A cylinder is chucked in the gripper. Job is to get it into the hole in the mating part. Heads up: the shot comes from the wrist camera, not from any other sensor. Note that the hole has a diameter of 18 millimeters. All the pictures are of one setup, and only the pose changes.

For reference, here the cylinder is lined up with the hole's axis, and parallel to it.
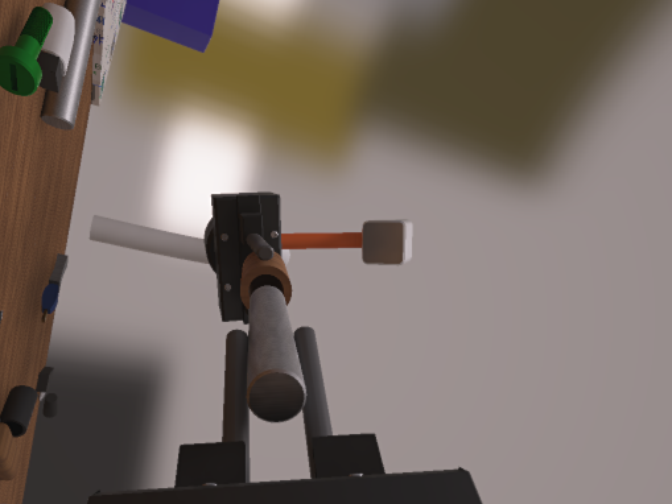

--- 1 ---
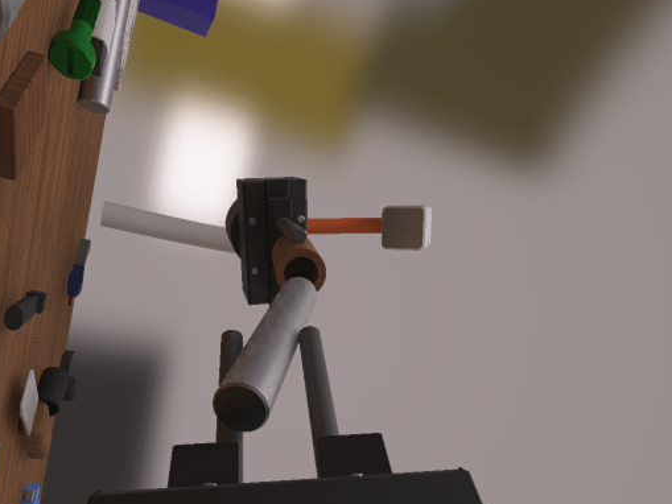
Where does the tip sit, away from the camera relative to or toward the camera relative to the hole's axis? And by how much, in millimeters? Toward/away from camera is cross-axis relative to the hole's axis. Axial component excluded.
Away, 0.7 mm

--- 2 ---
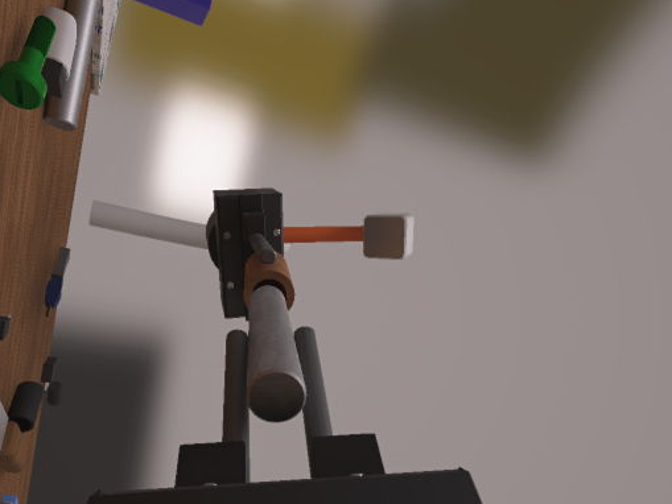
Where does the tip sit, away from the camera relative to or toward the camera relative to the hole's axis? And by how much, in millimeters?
Toward, 4.2 mm
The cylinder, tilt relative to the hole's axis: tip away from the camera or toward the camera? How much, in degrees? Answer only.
Away, 3°
